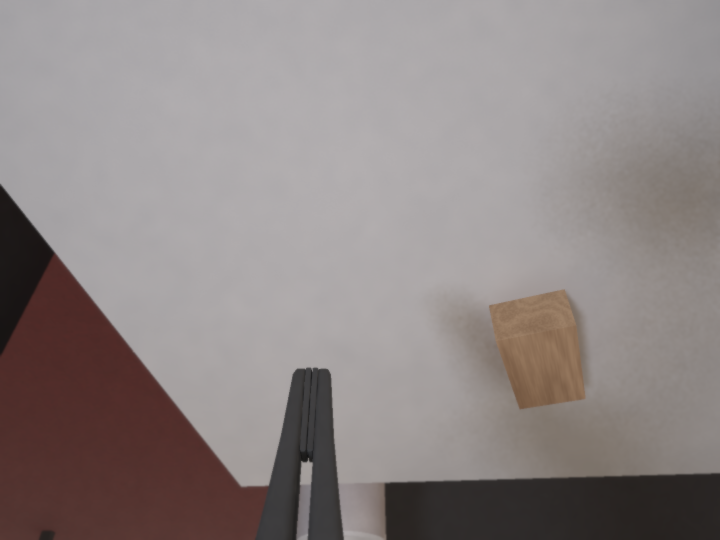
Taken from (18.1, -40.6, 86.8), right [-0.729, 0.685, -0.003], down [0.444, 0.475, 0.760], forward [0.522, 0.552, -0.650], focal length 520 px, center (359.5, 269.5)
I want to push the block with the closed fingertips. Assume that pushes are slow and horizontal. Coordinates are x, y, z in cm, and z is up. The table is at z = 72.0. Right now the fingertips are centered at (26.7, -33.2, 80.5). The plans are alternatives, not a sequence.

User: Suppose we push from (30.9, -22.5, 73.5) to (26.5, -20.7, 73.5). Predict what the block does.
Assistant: It slides, and turns clockwise by about 20° (seen from above).

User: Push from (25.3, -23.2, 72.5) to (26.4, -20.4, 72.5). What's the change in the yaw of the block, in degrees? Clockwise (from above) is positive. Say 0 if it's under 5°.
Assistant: 0

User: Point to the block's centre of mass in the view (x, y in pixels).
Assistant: (539, 354)

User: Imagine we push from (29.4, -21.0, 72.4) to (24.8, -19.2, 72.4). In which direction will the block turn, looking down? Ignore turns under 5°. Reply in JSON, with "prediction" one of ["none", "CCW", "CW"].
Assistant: {"prediction": "CW"}

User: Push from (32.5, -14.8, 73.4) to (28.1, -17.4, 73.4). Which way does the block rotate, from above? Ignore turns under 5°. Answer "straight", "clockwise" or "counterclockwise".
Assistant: counterclockwise

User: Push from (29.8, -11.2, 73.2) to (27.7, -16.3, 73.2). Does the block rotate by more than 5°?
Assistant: No
